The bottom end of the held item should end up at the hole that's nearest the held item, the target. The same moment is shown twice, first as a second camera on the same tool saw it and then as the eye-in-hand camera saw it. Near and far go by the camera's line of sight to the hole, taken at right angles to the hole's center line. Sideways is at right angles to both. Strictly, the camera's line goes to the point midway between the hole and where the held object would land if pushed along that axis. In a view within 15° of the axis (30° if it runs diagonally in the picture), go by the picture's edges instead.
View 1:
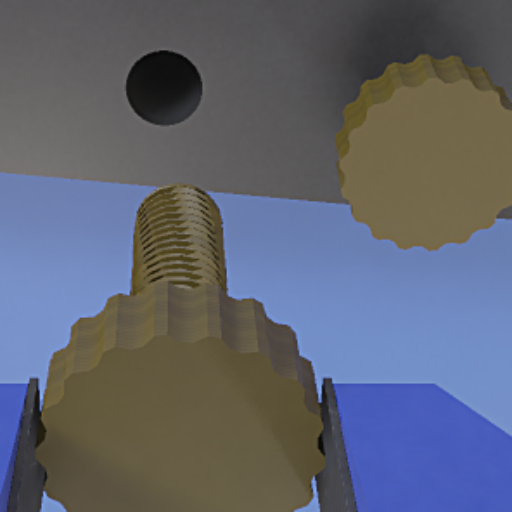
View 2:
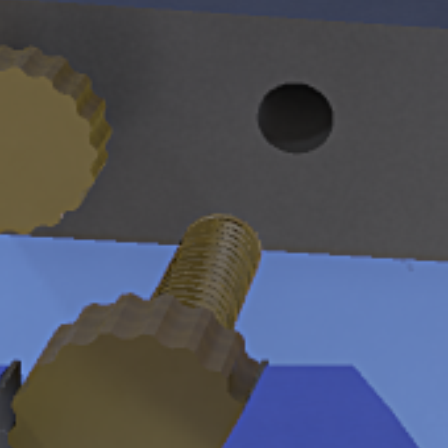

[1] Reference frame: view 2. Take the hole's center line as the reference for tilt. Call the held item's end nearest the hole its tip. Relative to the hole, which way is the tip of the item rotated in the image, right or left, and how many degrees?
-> Right, 2 degrees

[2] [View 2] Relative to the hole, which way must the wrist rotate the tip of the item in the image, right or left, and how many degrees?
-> Left, 2 degrees

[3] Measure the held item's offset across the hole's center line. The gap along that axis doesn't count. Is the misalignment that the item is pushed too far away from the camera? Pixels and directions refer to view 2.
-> Yes

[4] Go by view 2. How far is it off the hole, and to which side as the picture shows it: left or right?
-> 2.1 mm to the left

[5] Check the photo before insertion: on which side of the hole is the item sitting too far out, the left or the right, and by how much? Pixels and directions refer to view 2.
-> The left, 2.1 mm
